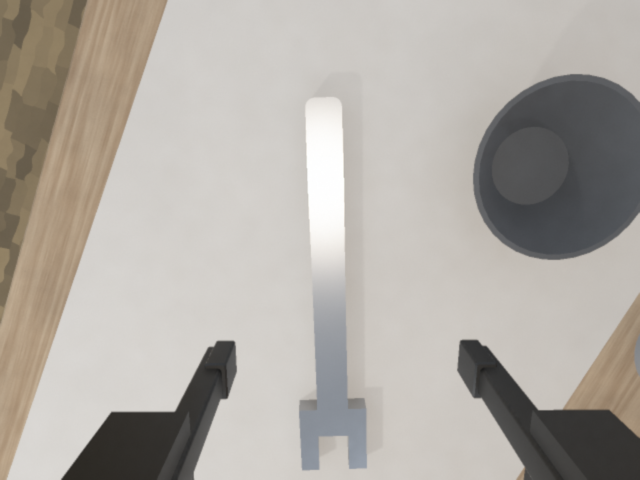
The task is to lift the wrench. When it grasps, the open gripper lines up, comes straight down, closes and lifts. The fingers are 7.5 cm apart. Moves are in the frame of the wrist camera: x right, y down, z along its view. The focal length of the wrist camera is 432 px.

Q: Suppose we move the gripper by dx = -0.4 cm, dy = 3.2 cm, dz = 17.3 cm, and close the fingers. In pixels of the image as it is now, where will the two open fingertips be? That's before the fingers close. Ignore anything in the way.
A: (276, 337) and (377, 336)

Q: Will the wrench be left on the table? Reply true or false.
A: false
